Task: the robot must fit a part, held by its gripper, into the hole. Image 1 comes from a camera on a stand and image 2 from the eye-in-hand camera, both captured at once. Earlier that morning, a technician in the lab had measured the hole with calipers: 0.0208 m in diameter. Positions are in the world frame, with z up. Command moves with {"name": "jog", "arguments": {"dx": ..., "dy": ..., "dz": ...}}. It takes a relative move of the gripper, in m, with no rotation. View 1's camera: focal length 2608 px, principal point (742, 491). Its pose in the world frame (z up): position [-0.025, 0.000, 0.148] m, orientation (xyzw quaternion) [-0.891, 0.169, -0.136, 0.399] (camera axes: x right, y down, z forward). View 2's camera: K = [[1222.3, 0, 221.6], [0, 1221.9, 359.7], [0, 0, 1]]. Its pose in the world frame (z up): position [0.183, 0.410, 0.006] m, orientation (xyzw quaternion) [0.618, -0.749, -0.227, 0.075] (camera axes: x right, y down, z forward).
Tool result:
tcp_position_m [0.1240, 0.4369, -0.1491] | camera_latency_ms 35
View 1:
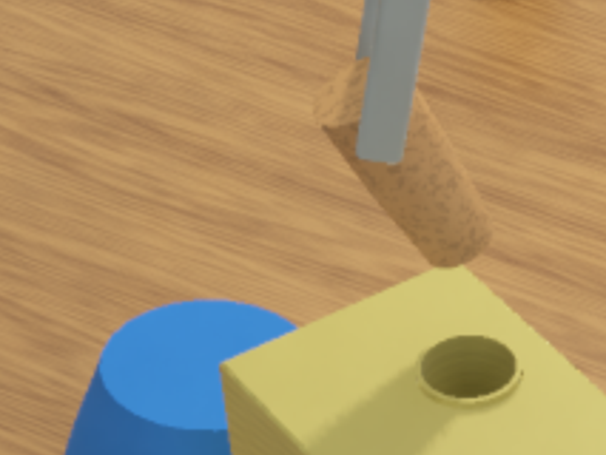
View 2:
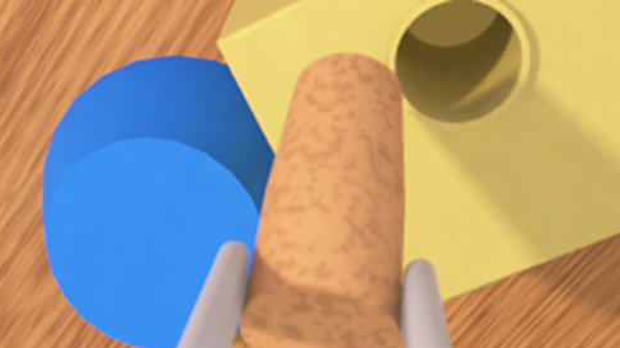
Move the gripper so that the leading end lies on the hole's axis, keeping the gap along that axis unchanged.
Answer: {"name": "jog", "arguments": {"dx": -0.0050, "dy": -0.0167, "dz": -0.0009}}
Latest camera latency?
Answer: 35 ms
